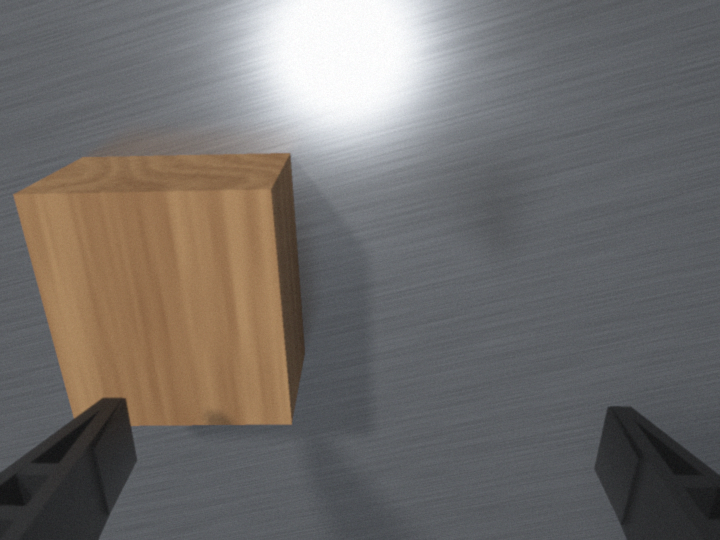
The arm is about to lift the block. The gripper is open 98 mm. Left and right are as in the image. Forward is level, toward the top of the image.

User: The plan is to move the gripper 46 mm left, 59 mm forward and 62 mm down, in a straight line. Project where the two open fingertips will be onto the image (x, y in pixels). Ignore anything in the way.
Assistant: (12, 96) and (380, 100)

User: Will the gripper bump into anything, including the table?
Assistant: Yes.

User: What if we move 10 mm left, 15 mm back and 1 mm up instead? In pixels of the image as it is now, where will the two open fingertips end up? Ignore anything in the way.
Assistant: (96, 486) and (543, 495)

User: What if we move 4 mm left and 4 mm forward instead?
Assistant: (108, 414) and (582, 422)

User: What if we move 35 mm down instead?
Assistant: (179, 343) and (553, 349)

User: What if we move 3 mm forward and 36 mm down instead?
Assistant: (180, 332) and (553, 338)
